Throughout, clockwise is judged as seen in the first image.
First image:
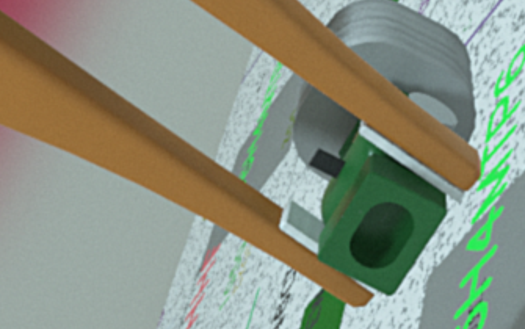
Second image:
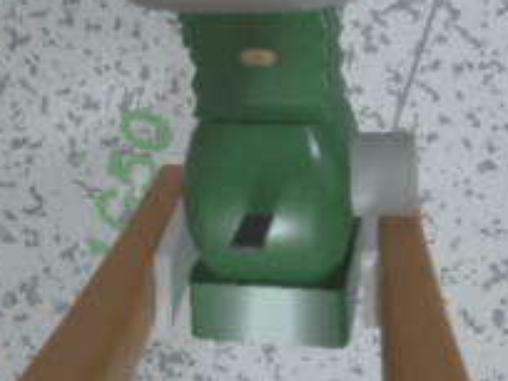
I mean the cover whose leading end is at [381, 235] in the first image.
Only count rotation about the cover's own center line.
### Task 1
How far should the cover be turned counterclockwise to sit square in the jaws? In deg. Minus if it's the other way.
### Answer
-7.5
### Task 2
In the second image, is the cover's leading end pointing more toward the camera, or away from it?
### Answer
away
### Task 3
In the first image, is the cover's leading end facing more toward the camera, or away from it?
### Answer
toward
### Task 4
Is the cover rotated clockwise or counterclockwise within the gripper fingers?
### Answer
counterclockwise
